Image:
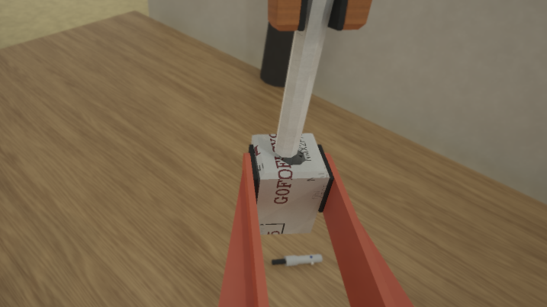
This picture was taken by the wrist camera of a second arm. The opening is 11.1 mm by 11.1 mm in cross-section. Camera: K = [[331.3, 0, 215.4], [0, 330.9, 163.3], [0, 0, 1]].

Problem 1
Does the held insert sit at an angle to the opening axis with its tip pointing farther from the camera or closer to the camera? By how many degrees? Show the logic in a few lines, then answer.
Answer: Tip at [285, 150]
50 mm back along its center line: [307, 42]
If it were straight, that would be at [307, 42]
The difference has a component of 0.1 px farther from the camera
At about 1.25 px/mm, that's 0.1 / 1.25 = 0.1 mm
Its tail end leans asin(0.1 / 50) = 0° that way
Answer: 0 degrees
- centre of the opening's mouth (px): [292, 155]
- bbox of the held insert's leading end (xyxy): [274, 143, 296, 158]
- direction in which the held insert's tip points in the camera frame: [-0.01, 0.72, 0.70]
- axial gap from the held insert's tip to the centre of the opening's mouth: 2.1 mm
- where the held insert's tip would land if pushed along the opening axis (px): [284, 154]
